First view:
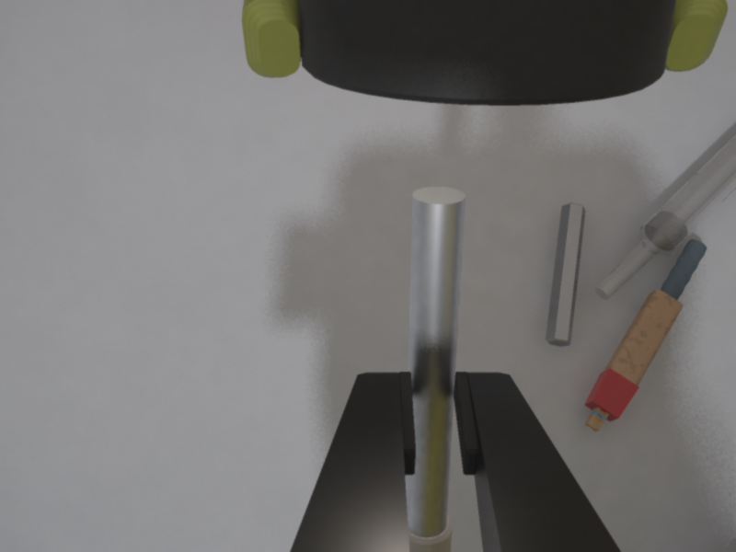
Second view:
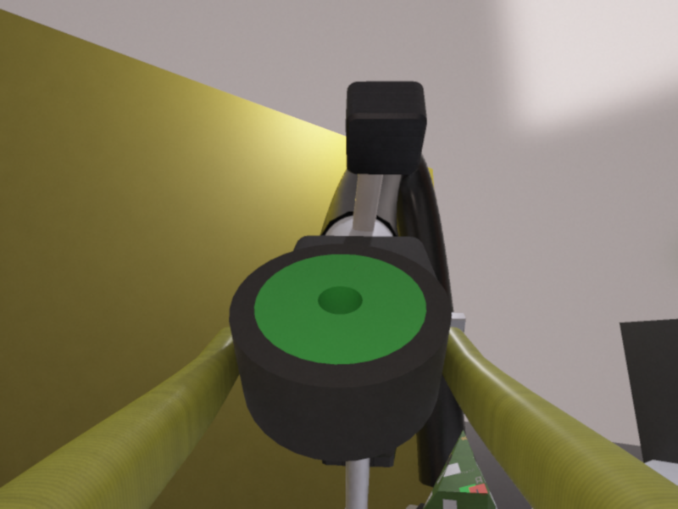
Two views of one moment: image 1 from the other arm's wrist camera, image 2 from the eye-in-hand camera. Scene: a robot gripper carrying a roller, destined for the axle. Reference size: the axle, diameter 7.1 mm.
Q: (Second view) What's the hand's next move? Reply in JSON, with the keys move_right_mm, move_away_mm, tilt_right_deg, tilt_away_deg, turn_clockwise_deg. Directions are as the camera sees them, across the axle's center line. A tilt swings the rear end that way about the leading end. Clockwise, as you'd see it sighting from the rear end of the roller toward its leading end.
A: {"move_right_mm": 4.7, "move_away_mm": 3.2, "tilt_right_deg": 0, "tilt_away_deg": 0, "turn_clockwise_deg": 0}
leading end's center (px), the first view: [477, 66]
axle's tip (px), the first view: [438, 195]
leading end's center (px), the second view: [340, 371]
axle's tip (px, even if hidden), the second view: [359, 405]
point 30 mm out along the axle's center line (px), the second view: [361, 319]
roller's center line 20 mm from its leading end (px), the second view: [340, 306]
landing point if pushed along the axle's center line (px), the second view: [341, 415]
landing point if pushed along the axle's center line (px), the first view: [470, 187]
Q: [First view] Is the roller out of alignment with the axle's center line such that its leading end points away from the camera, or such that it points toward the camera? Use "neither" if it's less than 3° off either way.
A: neither
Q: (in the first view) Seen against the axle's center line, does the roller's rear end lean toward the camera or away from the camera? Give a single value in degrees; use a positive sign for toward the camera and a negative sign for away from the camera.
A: 0
